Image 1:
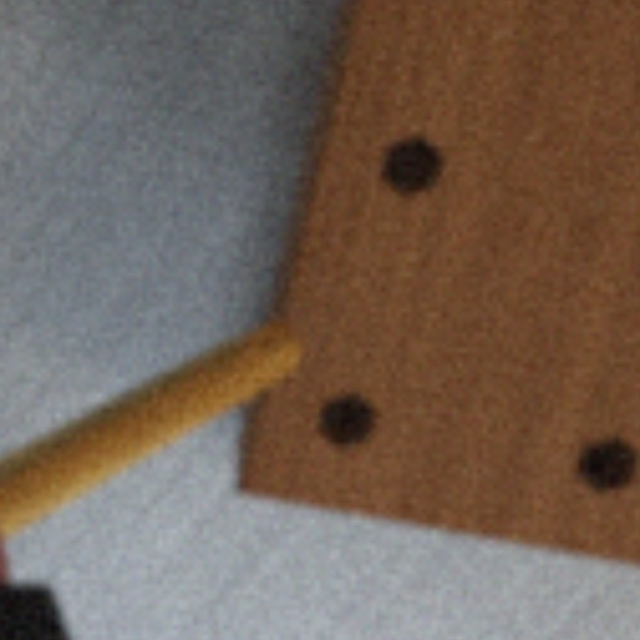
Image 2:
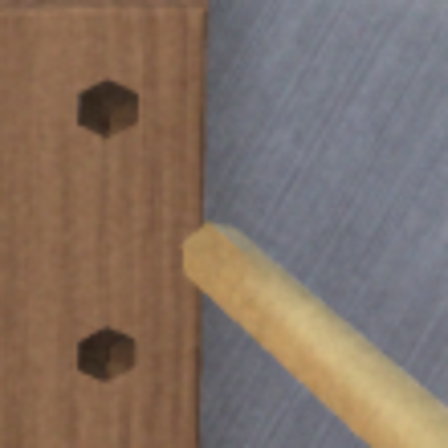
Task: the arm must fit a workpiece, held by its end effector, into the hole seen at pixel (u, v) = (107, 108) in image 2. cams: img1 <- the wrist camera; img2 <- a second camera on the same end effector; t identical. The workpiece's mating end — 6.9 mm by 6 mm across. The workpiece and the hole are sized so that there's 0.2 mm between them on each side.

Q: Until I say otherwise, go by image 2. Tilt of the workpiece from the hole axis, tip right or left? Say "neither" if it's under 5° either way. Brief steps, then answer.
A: Tip at (208,249)
30 mm back along its center line: (330,357)
If it were straight, that would be at (202,398)
The difference has a component of 125.1 px right
At about 10.79 px/mm, that's 125.1 / 10.79 = 11.6 mm
Its rear end leans asin(11.6 / 30) = 23° that way, so its tip points left
Final answer: Left
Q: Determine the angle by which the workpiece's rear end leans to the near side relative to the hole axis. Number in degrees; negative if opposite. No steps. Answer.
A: 6
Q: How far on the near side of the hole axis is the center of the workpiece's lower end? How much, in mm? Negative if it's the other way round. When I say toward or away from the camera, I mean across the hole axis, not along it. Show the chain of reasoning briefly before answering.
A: Image 2: tip at (208,249), hole at (107,108)
Image 1: tip at (274,348), hole at (347,420)
Let g be the gap along the axis, d the offset away from image 2's camera, and s the offset to the right in image 2
s ≈ 12.0 mm
In image 2 it looks 13.8 mm out along the axis: 0.4 g + 0.91 d - 0.06 s = 13.8
In image 1 it looks -9.9 mm out along the axis: 0.27 g - 0.84 d - 0.46 s = -9.9
Solving: g = 14.1 mm, d = 9.8 mm
Final answer: -9.8
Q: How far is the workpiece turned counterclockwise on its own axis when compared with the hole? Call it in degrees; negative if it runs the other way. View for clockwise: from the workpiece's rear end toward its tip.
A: 5
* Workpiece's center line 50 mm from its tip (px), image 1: (68,461)
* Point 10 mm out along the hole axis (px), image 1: (352,443)
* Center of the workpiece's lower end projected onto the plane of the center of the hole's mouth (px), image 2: (211,191)
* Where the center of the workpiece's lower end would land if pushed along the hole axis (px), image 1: (271,320)
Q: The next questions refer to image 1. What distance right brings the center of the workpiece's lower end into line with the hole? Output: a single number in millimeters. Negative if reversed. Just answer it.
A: 10.0
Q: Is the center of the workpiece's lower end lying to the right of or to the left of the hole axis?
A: Left
